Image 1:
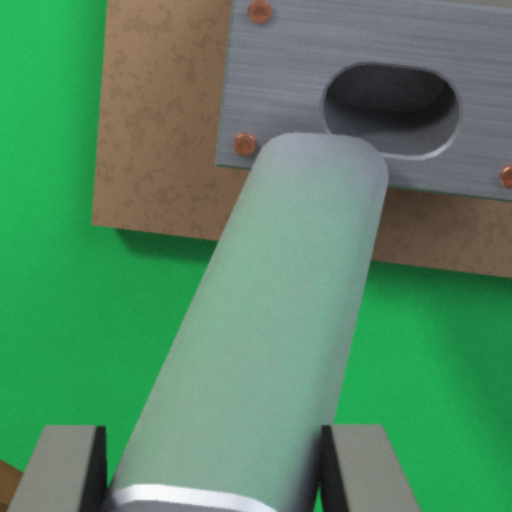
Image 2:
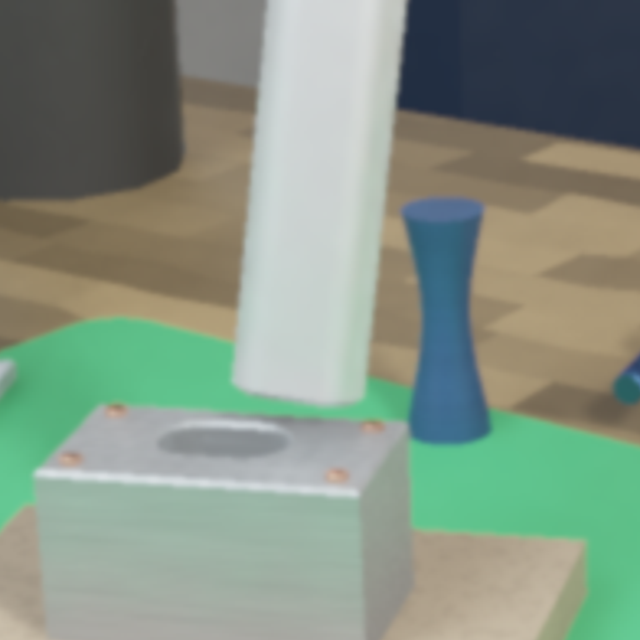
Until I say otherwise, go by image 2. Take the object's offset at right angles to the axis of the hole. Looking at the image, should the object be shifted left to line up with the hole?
Yes

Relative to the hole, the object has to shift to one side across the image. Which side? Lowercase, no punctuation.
left

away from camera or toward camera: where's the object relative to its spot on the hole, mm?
away from camera, 7.6 mm

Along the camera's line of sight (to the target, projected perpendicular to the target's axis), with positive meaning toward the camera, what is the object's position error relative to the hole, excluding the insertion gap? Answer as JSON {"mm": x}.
{"mm": -7.6}

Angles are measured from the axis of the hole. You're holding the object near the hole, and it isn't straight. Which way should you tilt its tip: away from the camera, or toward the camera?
away

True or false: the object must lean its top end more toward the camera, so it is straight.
True

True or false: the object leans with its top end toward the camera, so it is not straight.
False

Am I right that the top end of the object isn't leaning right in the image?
No

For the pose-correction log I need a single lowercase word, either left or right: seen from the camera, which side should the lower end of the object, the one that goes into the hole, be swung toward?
right
